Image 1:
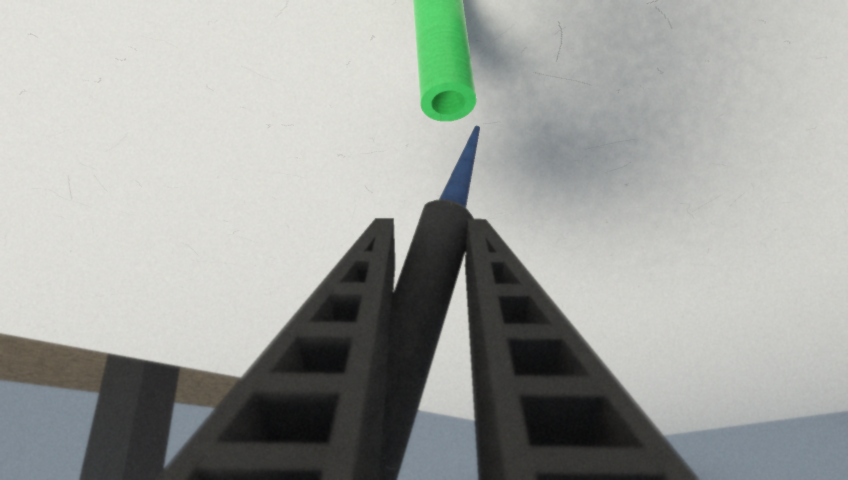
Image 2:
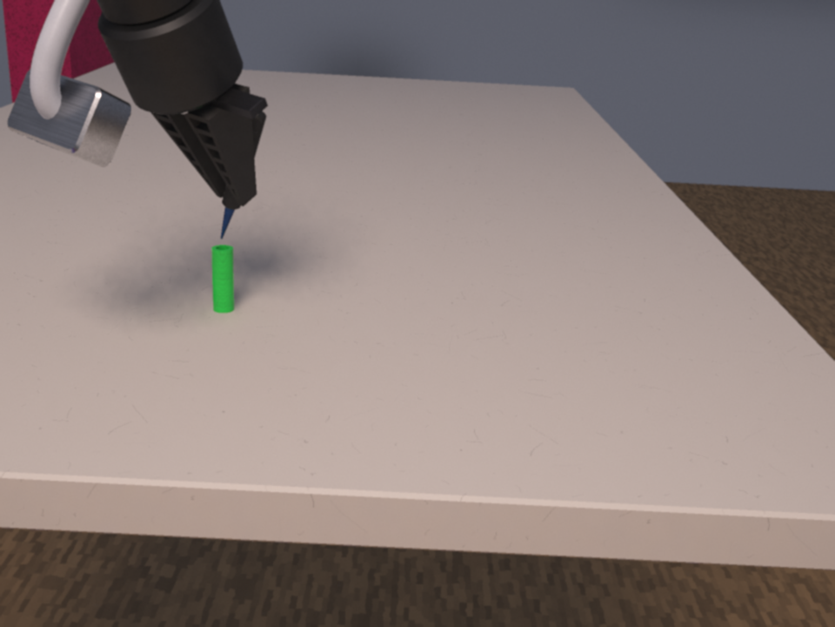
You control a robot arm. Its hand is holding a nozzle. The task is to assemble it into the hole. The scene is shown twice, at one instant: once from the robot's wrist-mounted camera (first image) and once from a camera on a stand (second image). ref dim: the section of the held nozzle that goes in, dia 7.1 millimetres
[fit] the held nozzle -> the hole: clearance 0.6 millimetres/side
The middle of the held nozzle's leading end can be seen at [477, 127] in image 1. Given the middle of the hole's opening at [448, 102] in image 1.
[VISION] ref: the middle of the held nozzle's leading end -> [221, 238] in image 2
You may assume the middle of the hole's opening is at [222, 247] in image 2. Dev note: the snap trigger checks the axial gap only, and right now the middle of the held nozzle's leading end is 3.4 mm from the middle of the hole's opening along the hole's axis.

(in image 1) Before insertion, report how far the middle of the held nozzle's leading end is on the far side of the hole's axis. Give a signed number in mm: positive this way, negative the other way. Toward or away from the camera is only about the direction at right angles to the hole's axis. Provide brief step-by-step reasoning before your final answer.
Image 1: tip at [477, 127], hole at [448, 102]
Image 2: tip at [221, 238], hole at [222, 247]
Let g be the gap along the axis, d the offset away from image 1's camera, and s the offset to the right in image 1
s ≈ 6.3 mm
In image 1 it looks 6.8 mm out along the axis: 0.74 g + 0.67 d - 0.02 s = 6.8
In image 2 it looks -0.5 mm across the axis (right is positive): 0.65 d - 0.76 s = -0.5
Solving: g = 3.4 mm, d = 6.6 mm
Final answer: 6.6
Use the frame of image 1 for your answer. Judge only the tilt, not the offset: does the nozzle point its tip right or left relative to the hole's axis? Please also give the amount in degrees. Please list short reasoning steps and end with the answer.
Tip at [477, 127]
50 mm back along its center line: [417, 309]
If it were straight, that would be at [502, 317]
The difference has a component of 83.7 px left
At about 4.81 px/mm, that's 83.7 / 4.81 = 17.4 mm
Its back end leans asin(17.4 / 50) = 20° that way, so its tip points right
Final answer: Right, 20 degrees
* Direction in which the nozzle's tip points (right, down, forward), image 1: [0.29, -0.86, 0.43]
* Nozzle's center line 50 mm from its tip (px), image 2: [240, 171]
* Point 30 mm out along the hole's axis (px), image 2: [221, 202]
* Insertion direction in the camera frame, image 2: [-0.05, 0.93, 0.36]
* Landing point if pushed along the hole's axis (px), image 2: [221, 243]
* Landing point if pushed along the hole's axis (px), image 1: [475, 116]
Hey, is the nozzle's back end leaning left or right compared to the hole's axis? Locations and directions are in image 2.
Right
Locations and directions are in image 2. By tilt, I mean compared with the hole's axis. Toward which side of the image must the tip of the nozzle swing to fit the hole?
Right
